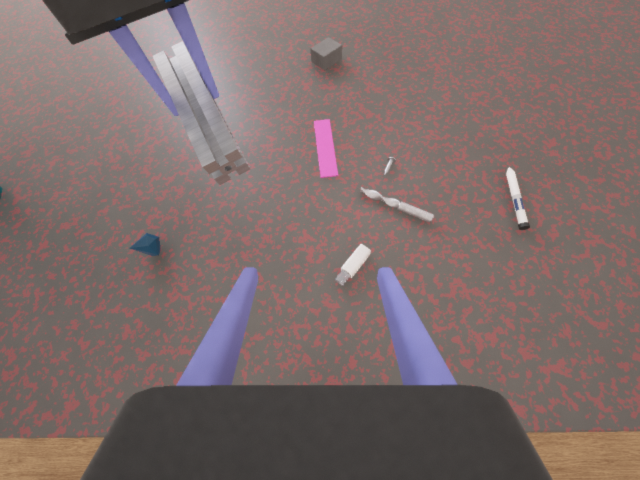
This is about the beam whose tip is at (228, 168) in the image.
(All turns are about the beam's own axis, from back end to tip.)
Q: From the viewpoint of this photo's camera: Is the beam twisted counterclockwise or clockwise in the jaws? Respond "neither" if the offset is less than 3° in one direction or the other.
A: Counterclockwise

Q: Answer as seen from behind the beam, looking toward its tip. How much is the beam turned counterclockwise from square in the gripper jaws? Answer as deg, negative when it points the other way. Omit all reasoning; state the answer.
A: -6

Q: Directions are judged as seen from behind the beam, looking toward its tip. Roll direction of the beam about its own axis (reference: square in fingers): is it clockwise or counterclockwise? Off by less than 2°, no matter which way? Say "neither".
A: Clockwise
